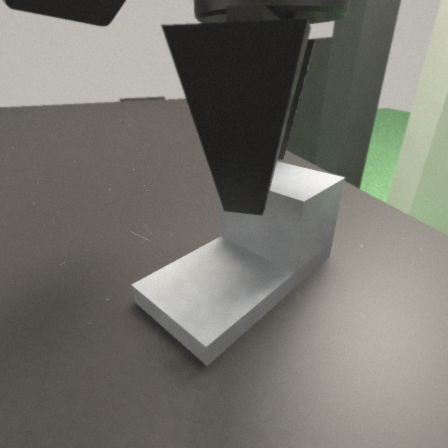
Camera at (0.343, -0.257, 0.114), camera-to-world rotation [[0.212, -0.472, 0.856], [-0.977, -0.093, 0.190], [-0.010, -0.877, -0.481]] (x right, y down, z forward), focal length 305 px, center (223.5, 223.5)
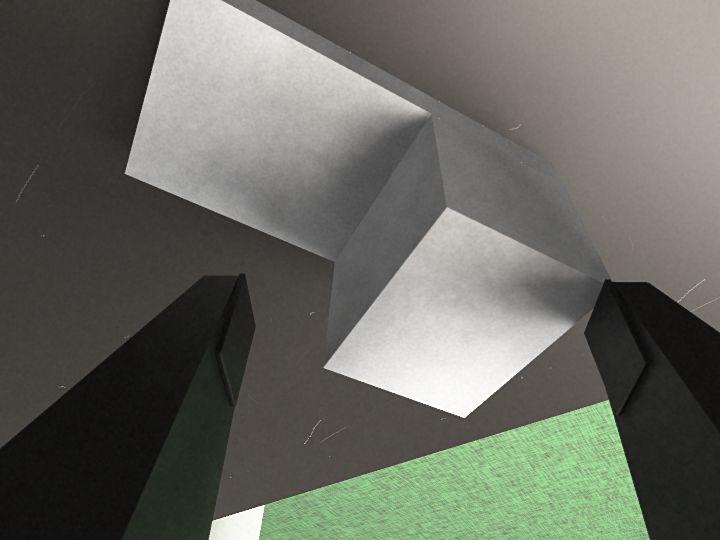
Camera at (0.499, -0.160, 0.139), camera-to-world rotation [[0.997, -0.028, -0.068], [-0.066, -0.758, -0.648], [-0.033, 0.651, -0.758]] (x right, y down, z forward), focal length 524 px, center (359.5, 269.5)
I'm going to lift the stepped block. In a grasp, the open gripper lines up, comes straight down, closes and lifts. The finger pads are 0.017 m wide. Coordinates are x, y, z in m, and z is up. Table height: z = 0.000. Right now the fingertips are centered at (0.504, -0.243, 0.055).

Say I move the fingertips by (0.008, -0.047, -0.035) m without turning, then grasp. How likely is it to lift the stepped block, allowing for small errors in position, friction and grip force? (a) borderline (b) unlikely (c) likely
b

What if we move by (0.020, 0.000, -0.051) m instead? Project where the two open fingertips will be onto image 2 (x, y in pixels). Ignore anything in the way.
(349, 180) and (610, 182)

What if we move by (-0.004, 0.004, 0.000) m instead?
(228, 289) and (577, 294)

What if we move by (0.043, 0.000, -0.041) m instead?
(429, 195) and (707, 198)

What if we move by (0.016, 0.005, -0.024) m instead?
(329, 219) and (636, 222)
